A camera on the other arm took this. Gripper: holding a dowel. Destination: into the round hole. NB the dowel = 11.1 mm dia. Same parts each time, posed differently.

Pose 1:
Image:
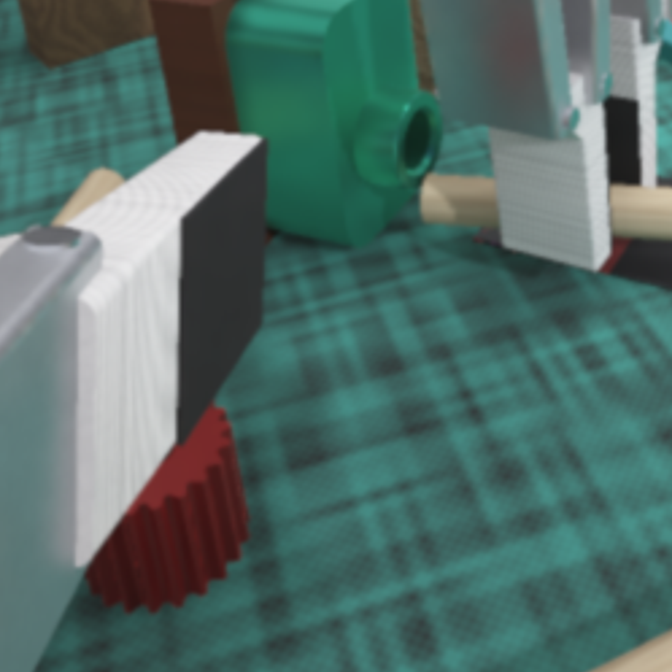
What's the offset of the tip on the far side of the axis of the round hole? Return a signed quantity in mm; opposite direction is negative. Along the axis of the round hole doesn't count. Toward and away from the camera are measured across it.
5.2
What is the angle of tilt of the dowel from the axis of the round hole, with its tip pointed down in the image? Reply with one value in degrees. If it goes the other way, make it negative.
7
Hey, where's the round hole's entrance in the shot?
[420, 140]
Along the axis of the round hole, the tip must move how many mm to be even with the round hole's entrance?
2.0 mm

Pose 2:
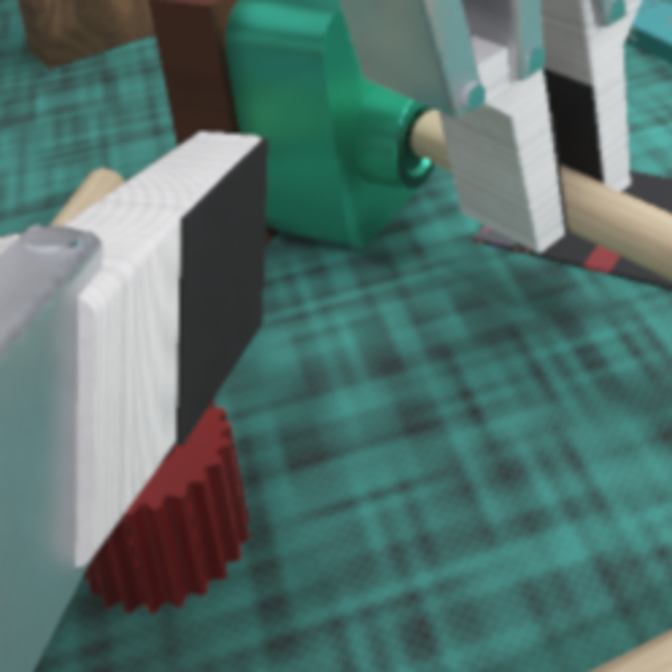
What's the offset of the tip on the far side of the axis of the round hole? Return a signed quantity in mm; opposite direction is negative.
-1.6
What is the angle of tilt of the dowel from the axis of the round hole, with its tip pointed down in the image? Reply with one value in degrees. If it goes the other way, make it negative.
-11
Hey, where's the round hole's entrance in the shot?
[420, 140]
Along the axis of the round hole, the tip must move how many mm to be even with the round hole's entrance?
2.9 mm

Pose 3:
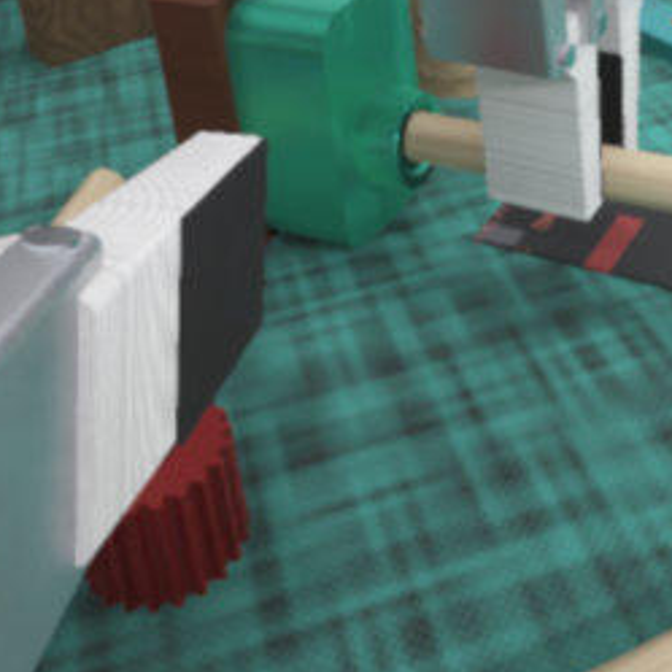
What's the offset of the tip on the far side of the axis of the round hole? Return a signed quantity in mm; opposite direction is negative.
-5.0
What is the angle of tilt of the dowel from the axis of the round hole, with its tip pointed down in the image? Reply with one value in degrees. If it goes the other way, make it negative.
-1
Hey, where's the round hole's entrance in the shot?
[420, 140]
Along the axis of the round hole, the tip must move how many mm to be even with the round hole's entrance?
1.3 mm

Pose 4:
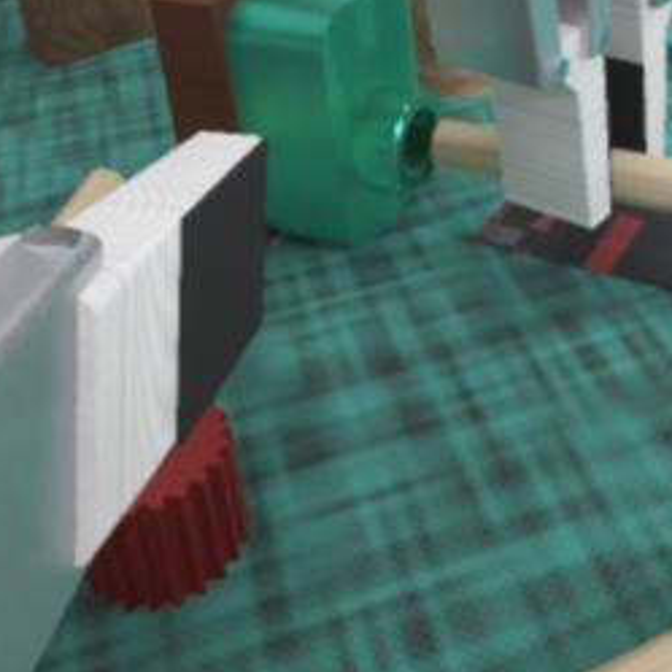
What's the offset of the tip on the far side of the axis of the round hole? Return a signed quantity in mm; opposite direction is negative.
6.2
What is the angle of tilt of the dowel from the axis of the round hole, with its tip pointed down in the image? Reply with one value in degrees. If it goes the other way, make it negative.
-1
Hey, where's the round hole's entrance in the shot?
[420, 140]
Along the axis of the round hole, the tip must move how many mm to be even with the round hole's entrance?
2.6 mm

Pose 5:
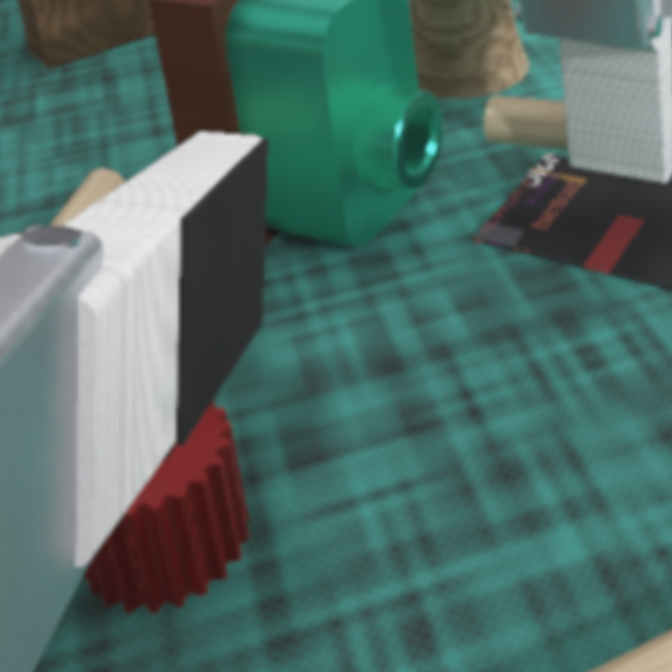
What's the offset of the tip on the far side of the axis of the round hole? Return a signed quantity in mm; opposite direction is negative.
18.3
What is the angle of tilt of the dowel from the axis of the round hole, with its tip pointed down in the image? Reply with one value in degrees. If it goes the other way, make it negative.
4
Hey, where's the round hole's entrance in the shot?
[420, 140]
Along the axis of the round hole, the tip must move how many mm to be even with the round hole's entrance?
8.7 mm

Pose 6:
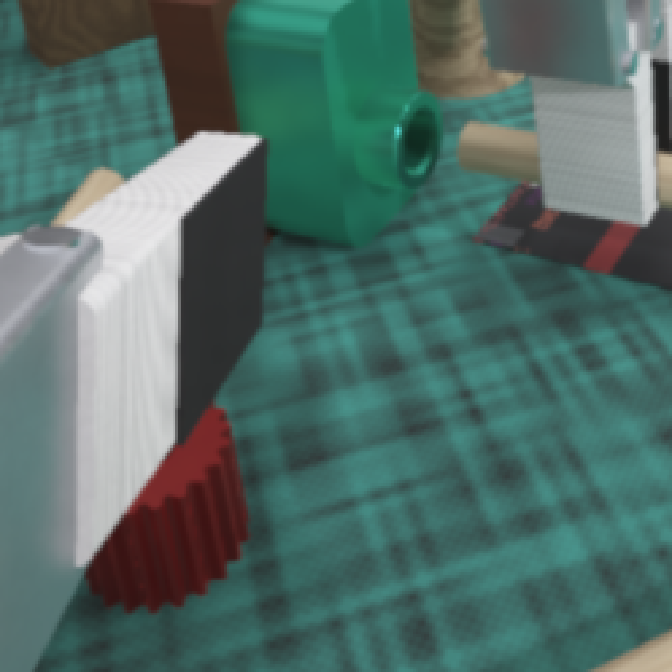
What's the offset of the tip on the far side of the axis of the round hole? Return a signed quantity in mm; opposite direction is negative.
4.9
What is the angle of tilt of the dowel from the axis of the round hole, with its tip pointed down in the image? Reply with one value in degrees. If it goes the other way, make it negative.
0
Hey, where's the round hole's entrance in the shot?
[420, 140]
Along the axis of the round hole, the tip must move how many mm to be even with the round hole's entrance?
10.0 mm

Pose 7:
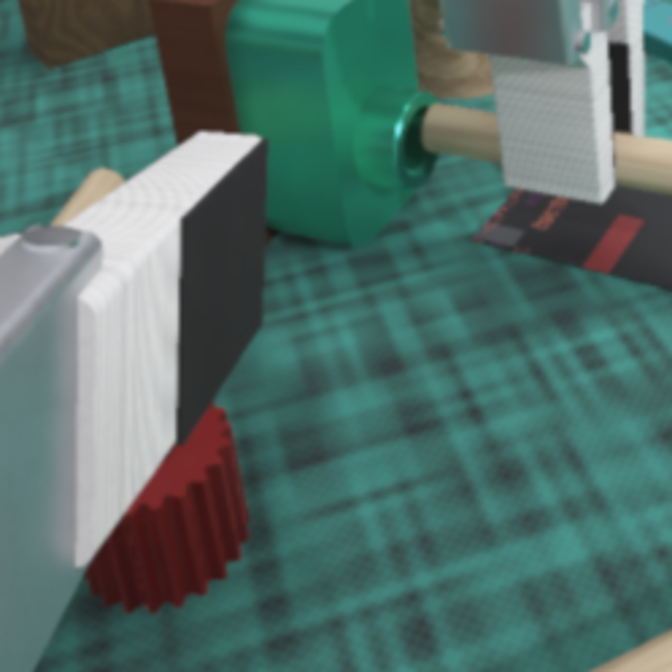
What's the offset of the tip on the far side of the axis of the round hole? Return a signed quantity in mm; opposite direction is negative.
5.2
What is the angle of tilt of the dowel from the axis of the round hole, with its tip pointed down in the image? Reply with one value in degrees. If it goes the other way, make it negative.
0
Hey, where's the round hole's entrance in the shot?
[420, 140]
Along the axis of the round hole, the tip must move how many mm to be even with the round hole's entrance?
0.1 mm

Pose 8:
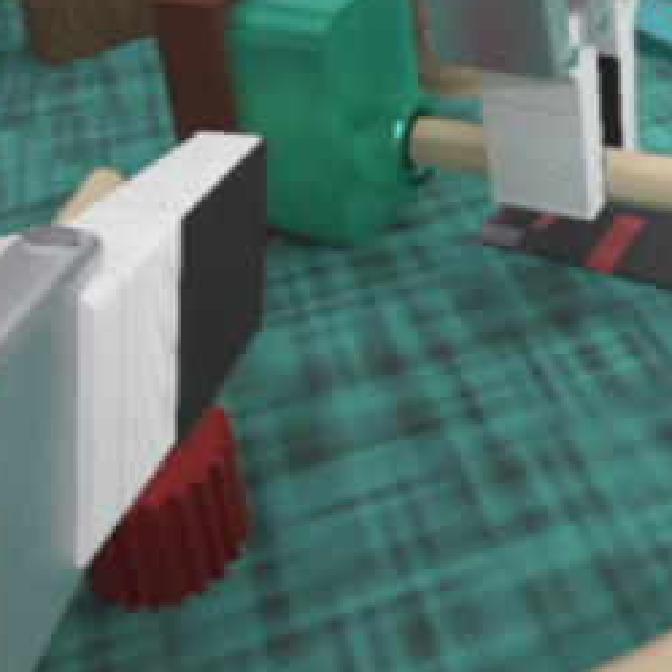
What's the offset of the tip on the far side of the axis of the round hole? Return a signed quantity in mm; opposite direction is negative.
0.0
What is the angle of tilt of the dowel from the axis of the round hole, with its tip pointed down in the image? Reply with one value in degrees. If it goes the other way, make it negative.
0
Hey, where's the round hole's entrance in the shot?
[420, 140]
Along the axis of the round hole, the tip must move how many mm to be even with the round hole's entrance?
0.2 mm
